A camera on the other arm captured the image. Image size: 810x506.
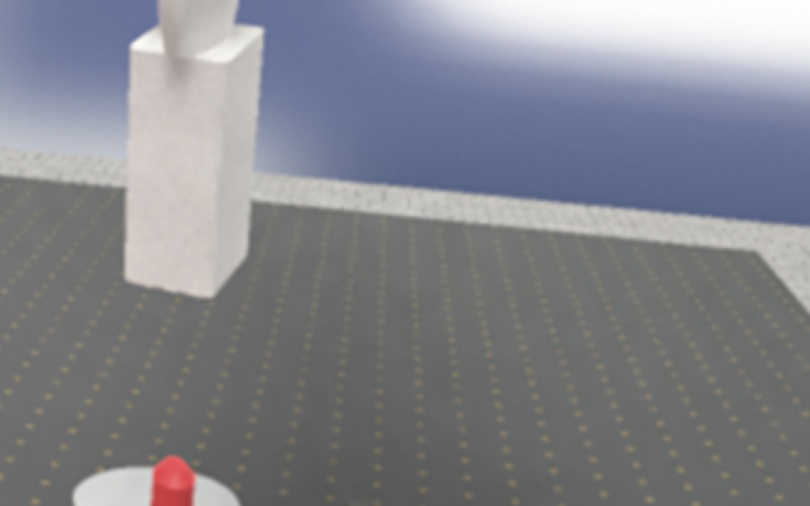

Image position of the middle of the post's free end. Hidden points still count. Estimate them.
[174, 465]
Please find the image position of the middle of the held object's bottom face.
[186, 268]
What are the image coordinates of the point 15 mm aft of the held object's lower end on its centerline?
[193, 127]
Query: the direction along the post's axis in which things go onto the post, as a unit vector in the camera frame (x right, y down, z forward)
[-0.07, 0.90, 0.44]
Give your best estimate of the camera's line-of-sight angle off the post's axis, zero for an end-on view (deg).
66.7
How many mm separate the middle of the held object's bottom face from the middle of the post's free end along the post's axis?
12.0 mm
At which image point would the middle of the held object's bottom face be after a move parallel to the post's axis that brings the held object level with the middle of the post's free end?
[178, 377]
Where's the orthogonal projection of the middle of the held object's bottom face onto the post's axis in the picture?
[184, 342]
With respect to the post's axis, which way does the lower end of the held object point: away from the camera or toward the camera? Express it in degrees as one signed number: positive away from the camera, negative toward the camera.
+9.3
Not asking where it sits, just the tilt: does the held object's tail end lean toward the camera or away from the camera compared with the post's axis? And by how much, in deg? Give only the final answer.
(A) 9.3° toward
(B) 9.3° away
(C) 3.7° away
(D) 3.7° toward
A
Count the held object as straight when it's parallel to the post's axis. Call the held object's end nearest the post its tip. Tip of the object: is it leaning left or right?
Right.
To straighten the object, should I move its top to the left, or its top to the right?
Top to the right
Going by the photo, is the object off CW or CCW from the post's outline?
It's off 28.2° CW.
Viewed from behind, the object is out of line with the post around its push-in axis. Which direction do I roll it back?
Counterclockwise
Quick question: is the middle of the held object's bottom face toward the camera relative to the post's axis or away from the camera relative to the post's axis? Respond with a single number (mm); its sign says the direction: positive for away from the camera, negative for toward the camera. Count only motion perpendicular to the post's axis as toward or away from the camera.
+23.8
